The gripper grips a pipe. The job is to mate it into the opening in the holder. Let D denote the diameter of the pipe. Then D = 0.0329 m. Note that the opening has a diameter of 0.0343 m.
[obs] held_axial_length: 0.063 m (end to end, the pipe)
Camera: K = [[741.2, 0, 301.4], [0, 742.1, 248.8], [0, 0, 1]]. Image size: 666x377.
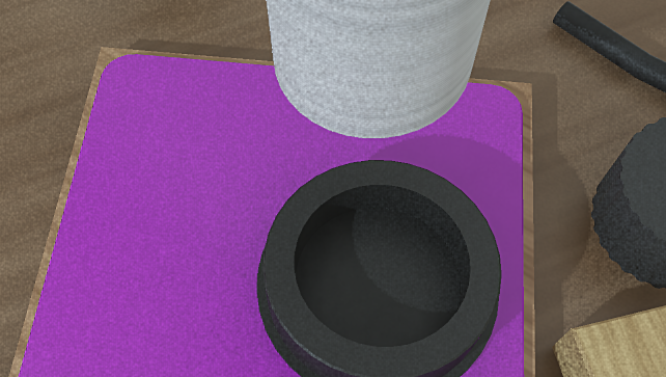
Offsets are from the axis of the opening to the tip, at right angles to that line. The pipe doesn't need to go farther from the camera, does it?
No, it doesn't.
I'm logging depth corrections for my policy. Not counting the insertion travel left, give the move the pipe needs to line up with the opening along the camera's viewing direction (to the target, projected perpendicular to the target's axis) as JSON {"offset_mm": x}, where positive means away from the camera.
{"offset_mm": -22.4}
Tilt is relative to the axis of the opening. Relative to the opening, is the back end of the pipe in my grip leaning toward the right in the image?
No
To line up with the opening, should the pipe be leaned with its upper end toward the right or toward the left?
Its upper end should be leaned toward the right.
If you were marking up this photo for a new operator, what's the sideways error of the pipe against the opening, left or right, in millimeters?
Left, 7.4 mm
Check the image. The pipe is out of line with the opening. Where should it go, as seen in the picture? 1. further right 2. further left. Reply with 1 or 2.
1
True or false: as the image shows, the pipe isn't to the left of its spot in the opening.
False
